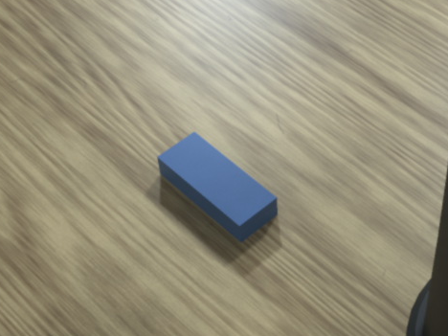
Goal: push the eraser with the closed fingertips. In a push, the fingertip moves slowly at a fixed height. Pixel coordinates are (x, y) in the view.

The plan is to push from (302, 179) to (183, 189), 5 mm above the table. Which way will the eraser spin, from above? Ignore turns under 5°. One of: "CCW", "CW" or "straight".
CW
